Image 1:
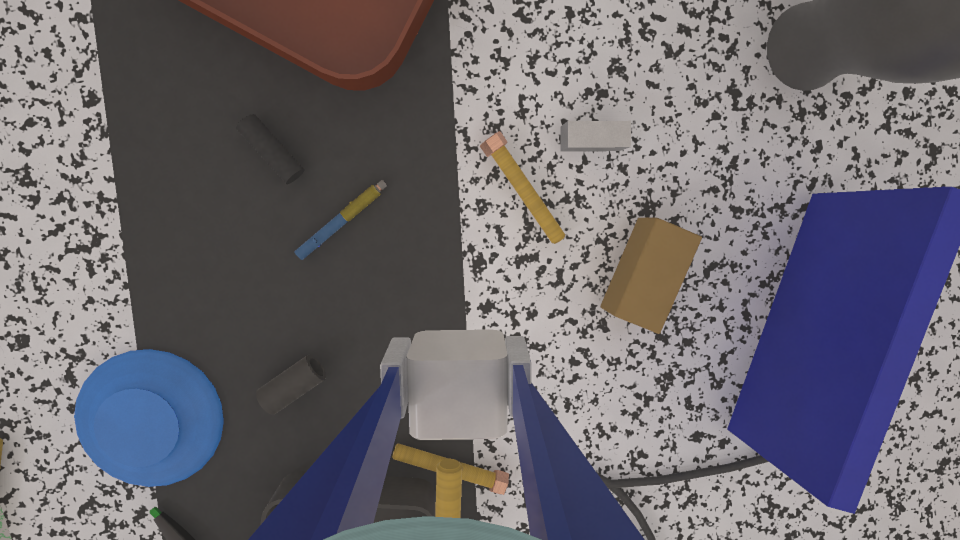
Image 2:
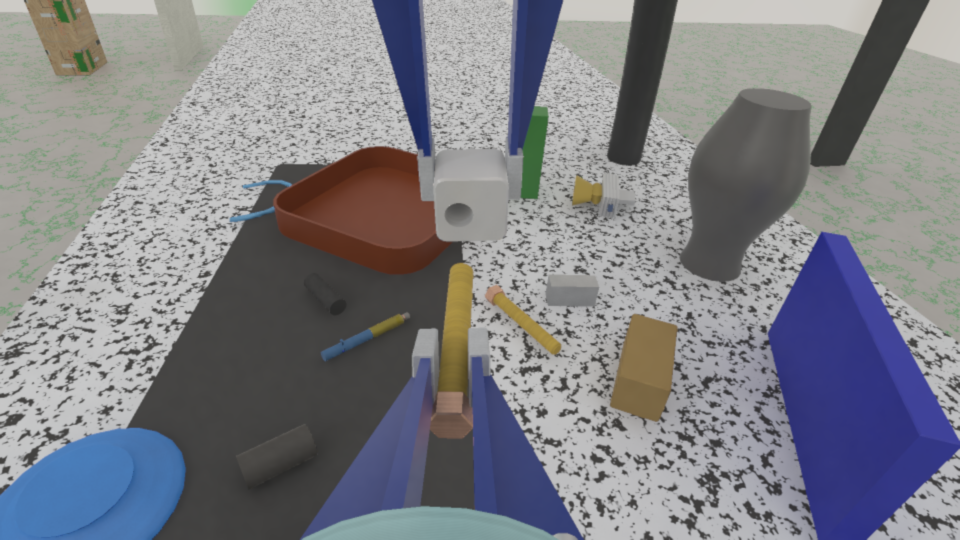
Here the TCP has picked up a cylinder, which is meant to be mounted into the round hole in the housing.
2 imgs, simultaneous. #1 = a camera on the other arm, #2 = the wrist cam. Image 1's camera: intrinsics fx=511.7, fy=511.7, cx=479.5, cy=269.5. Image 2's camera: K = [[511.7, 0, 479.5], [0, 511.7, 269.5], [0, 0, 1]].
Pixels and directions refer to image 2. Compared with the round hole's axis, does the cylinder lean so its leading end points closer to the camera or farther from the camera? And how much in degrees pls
0°
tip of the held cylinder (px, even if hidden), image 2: (461, 270)
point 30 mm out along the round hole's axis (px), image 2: (458, 257)
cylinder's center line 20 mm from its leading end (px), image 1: (448, 510)
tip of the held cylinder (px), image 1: (449, 463)
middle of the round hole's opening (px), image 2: (458, 215)
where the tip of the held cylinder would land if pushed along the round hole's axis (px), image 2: (461, 235)
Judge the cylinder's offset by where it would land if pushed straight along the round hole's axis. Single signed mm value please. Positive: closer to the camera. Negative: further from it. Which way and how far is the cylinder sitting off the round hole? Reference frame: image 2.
-11.1
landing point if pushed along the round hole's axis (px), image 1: (448, 402)
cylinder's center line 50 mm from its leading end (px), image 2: (454, 362)
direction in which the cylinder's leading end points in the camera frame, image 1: [0.04, -0.99, -0.16]
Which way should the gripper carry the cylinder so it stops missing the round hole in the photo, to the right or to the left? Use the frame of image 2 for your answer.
It should carry it to the left.
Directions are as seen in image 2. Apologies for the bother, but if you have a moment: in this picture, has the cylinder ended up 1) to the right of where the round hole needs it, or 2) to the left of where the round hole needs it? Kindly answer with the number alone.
1
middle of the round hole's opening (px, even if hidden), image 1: (443, 415)
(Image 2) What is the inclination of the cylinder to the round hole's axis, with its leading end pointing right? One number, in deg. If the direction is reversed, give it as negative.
3
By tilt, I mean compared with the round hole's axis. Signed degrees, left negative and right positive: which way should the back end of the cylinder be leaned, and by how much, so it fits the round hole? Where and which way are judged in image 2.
+3°
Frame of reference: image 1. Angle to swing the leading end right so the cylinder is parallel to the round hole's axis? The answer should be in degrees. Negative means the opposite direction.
-3
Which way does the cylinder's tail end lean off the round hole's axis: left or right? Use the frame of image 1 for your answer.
left
